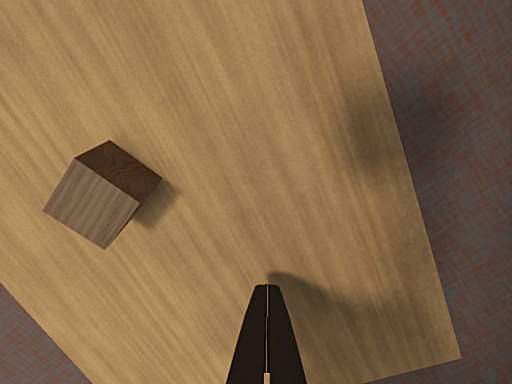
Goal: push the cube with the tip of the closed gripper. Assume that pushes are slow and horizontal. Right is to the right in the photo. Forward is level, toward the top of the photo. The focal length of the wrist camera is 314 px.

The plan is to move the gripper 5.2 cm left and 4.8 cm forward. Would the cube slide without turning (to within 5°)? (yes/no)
no
